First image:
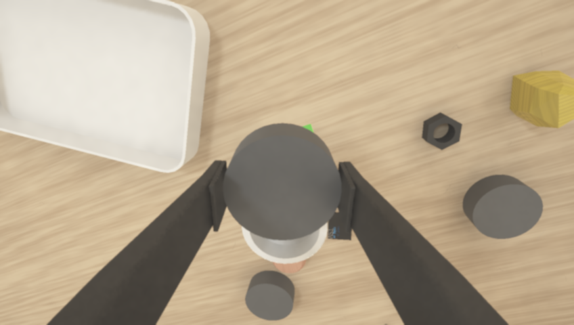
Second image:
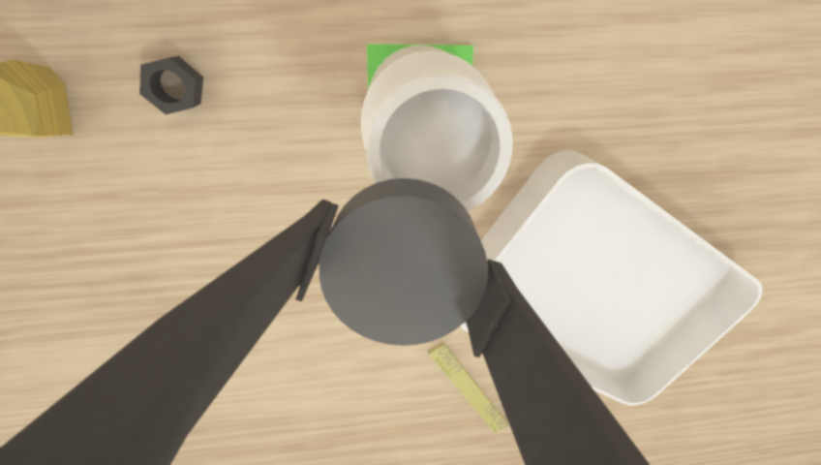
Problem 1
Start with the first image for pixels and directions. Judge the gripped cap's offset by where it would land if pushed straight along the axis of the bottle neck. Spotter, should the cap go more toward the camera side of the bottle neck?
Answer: No
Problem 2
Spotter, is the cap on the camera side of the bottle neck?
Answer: Yes
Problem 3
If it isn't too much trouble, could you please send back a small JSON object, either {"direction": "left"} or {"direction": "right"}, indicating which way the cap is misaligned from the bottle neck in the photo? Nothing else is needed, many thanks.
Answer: {"direction": "left"}
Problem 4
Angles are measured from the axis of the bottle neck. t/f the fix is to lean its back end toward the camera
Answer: true
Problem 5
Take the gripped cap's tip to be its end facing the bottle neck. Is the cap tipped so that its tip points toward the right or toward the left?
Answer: Its tip points toward the left.
